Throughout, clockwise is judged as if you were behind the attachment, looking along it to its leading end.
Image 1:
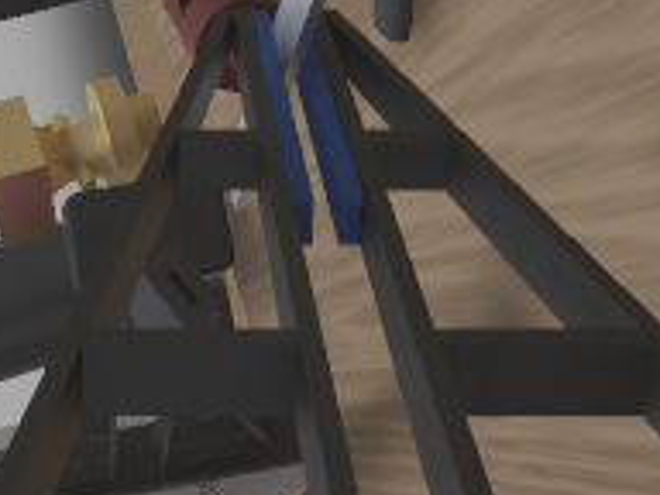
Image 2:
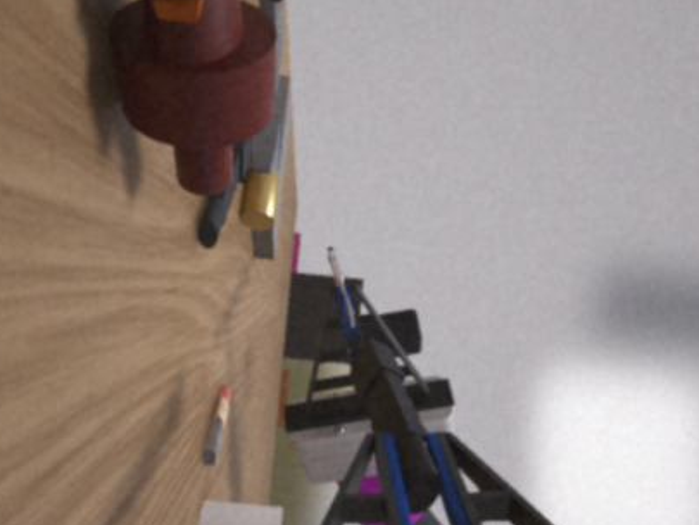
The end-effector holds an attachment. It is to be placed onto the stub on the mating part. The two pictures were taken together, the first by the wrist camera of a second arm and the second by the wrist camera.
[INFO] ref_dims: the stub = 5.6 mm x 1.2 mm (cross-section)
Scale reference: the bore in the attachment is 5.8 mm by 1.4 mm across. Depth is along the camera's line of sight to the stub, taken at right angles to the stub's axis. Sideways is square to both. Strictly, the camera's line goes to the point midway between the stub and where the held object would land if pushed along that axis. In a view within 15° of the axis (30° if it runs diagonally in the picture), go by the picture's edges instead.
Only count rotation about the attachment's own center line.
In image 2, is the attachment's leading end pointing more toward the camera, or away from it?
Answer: Away

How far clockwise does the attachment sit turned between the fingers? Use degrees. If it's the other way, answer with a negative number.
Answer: 29

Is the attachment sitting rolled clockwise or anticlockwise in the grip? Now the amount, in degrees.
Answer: 29° clockwise

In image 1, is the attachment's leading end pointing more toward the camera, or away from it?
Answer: Toward
